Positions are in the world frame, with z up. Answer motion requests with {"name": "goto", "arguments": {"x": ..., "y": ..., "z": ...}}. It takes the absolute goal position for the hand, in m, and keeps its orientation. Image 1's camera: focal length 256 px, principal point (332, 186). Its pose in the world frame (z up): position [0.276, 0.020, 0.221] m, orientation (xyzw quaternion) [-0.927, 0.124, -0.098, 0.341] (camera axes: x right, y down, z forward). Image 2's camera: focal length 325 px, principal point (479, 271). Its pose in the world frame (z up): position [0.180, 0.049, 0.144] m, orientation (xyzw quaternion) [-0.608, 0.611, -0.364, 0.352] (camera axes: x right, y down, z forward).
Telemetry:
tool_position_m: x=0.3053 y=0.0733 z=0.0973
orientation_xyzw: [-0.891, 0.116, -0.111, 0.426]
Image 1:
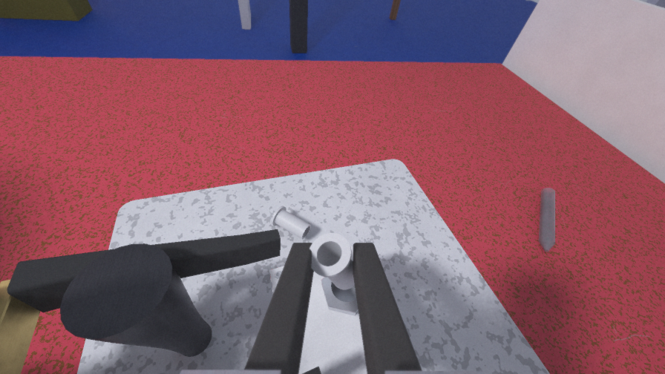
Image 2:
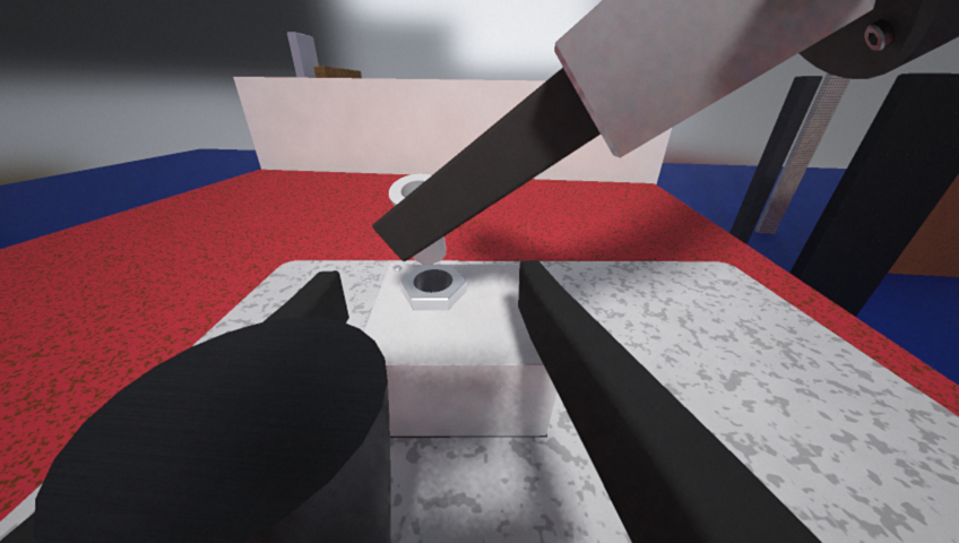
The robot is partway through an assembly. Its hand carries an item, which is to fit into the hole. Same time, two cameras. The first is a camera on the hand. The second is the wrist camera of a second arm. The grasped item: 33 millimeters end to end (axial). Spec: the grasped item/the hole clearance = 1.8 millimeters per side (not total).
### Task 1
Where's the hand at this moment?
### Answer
x=0.3053 y=0.0733 z=0.0973
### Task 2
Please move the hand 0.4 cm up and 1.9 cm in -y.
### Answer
{"name": "goto", "arguments": {"x": 0.3053, "y": 0.0543, "z": 0.1013}}
